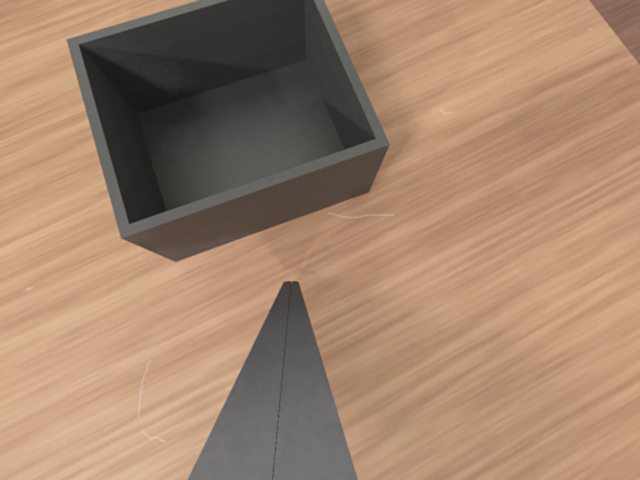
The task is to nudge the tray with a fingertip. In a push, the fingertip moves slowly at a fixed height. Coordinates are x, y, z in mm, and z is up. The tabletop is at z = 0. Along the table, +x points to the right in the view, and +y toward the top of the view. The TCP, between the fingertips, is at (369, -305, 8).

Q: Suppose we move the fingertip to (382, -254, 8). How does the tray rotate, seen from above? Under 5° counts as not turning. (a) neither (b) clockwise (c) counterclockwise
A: c
